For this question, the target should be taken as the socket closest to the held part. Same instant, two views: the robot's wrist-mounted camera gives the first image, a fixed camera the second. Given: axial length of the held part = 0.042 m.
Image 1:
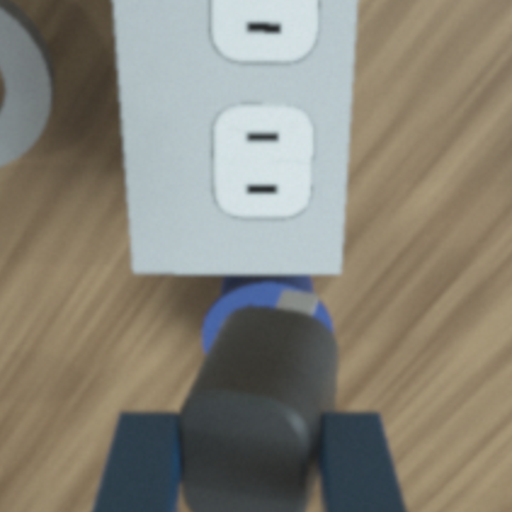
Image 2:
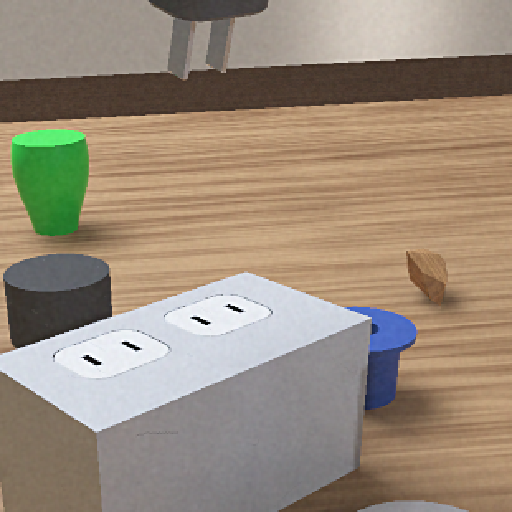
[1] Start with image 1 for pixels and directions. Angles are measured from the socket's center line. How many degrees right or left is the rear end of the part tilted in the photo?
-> 14° left.
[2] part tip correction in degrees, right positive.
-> -14
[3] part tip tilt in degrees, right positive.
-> 14
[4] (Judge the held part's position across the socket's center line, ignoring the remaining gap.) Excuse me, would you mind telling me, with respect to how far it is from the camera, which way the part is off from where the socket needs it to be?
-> Too near the camera
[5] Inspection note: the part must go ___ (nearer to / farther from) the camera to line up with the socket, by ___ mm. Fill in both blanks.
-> Farther from, 1.1 mm
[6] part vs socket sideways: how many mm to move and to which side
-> 6.4 mm, left
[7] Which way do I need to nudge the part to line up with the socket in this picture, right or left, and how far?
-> Left, 6.4 mm
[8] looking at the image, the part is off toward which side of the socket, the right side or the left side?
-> the right side
